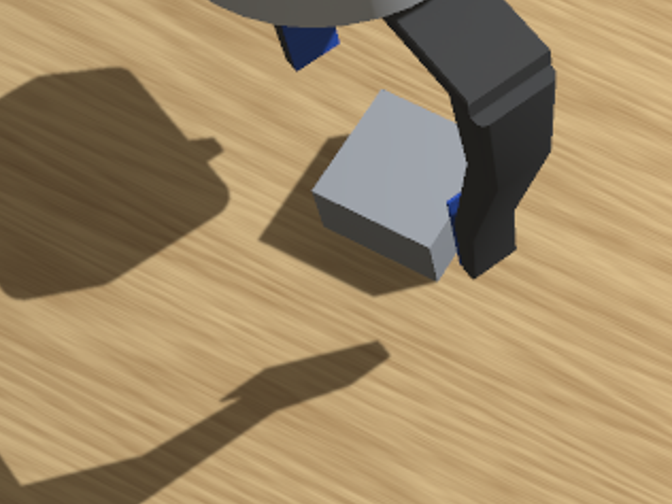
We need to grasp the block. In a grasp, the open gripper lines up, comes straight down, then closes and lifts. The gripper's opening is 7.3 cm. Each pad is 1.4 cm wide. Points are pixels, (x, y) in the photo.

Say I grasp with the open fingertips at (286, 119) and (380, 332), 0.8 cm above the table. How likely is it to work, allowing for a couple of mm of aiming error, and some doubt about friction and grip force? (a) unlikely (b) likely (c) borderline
a
